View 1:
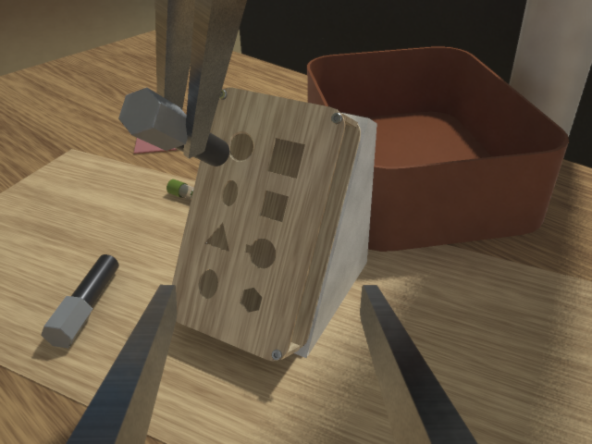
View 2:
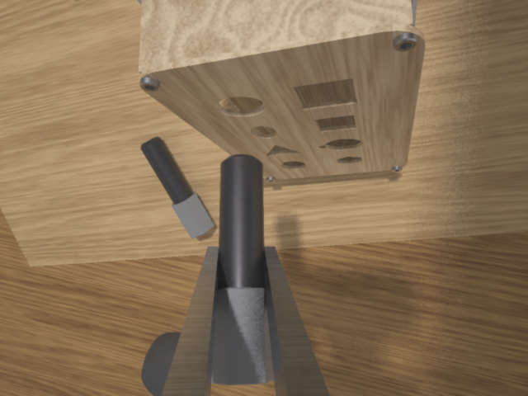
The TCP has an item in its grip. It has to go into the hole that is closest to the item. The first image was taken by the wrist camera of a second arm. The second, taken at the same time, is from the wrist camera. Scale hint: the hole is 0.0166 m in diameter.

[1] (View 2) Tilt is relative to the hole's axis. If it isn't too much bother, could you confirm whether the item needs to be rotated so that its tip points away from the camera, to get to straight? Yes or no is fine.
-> No

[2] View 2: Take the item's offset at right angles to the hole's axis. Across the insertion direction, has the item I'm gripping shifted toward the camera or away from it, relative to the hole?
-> It has shifted away from the camera.
